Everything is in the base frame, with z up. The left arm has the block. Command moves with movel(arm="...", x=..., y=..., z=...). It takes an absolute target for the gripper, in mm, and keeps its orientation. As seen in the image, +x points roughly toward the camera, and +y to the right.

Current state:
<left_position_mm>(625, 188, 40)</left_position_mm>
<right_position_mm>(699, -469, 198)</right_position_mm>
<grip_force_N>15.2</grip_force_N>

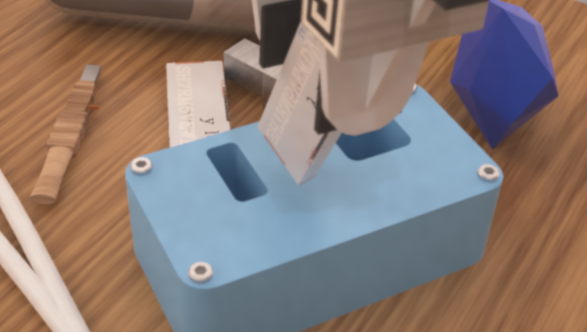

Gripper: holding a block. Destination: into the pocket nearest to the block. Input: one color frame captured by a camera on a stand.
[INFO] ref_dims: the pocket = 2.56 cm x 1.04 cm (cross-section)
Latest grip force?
15.2 N
